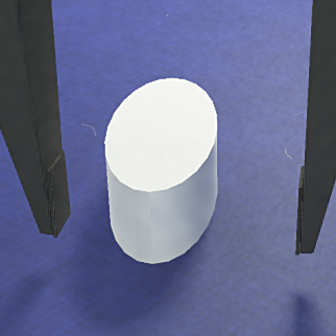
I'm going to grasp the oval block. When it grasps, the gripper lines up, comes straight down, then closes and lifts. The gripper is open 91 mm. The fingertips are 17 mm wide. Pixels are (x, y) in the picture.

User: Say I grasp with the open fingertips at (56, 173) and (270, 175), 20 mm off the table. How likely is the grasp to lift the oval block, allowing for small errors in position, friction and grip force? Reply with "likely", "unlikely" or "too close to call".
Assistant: likely
